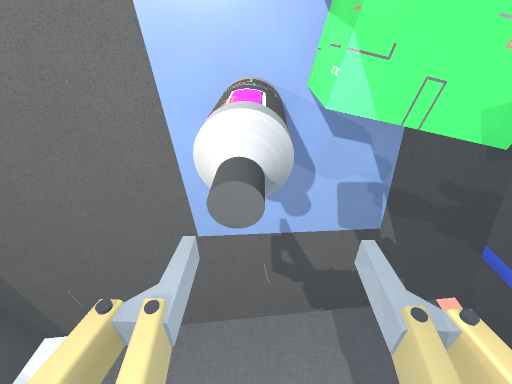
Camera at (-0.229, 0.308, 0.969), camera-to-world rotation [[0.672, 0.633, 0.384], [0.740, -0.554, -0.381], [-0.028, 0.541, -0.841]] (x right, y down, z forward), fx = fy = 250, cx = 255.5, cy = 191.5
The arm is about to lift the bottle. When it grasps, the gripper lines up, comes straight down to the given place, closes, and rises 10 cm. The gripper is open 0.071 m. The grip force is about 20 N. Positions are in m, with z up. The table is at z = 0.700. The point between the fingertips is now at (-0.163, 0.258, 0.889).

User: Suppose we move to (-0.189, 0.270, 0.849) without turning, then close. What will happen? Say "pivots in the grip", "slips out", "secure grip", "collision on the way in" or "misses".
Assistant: slips out

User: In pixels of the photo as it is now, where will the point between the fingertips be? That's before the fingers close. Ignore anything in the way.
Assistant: (259, 156)

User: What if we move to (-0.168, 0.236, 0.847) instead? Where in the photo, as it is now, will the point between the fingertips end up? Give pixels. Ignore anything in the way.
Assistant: (241, 211)

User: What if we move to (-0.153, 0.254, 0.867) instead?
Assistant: (282, 234)

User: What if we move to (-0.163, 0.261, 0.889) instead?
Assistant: (282, 246)

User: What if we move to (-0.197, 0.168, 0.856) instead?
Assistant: (133, 248)
